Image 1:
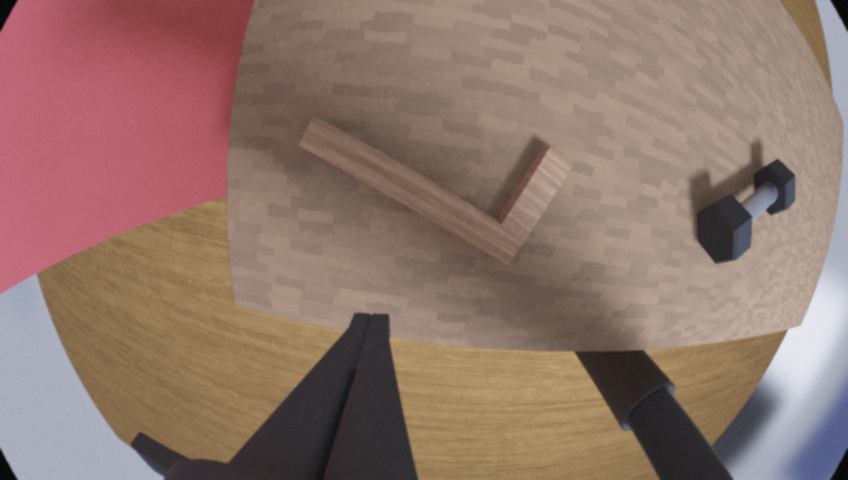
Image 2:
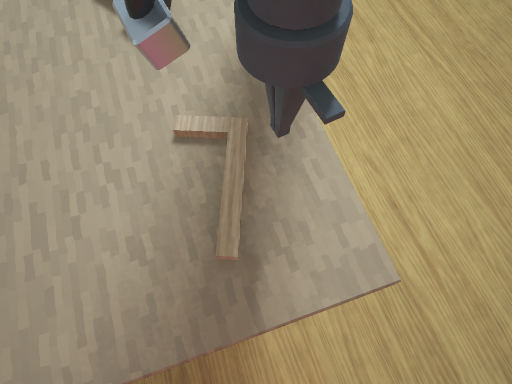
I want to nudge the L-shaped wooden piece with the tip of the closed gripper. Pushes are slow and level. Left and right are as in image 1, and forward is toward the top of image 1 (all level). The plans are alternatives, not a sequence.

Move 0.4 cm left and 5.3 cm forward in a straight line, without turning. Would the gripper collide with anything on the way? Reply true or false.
false

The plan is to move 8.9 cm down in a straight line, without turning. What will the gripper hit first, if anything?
Nothing

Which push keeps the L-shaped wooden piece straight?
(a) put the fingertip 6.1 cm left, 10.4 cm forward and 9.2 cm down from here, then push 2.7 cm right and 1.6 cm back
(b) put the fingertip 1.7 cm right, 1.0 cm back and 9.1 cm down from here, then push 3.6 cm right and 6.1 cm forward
(a)
